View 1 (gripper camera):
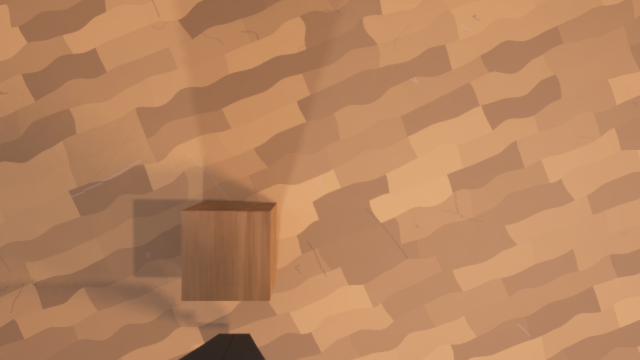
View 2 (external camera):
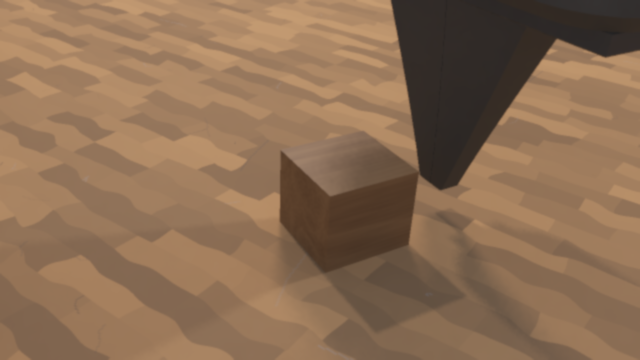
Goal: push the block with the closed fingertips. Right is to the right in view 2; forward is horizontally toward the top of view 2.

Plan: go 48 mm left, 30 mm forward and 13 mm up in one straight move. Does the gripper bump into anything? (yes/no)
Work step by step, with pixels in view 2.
Path of the gripper's tip: (437, 182) to (301, 108)
Height above the table: 9 mm to 22 mm
Nothing is in the way.
Answer: no
